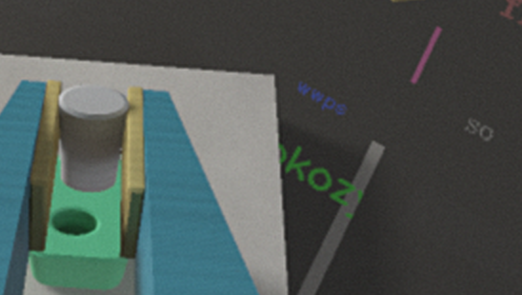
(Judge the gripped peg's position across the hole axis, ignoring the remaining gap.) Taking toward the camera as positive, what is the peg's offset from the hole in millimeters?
1 mm

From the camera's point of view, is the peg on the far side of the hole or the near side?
The near side

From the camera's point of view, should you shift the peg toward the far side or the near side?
The far side

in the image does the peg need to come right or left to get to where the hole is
left
